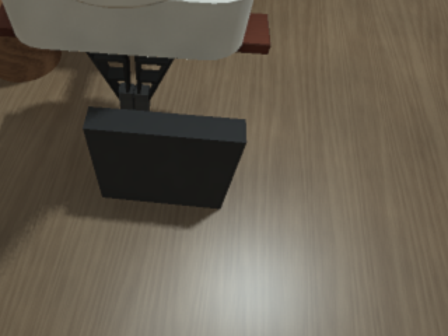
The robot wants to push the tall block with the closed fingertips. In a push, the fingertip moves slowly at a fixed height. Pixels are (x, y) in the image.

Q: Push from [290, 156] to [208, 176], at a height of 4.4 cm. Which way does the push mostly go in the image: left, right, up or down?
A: left

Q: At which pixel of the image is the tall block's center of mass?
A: [162, 164]

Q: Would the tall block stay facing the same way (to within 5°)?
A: No
